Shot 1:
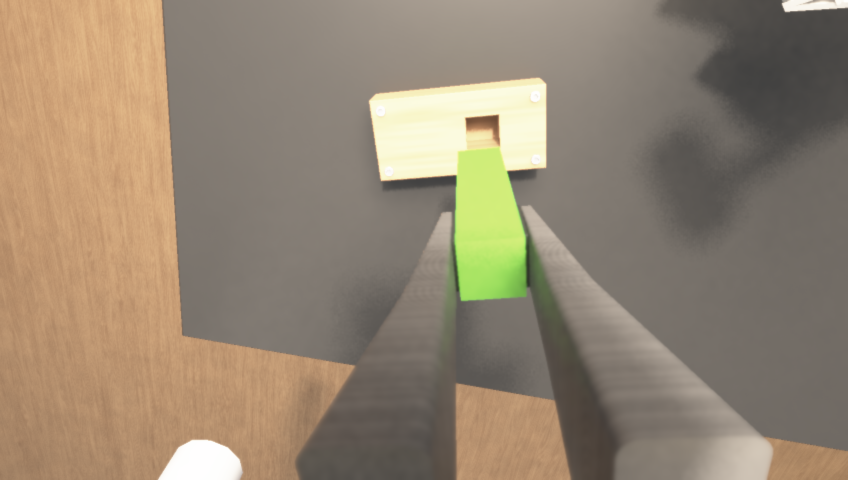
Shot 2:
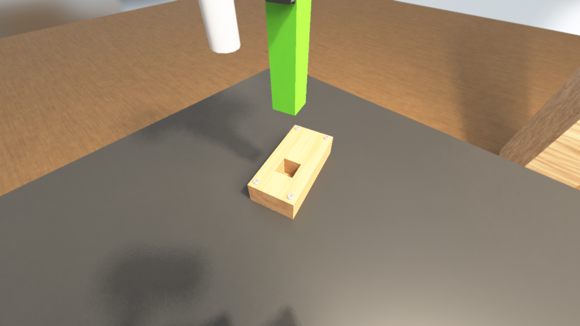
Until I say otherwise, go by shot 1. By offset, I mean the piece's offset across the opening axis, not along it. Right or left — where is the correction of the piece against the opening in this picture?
Right
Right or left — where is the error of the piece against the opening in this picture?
Left
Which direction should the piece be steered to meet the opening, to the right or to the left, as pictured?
It should be steered to the right.
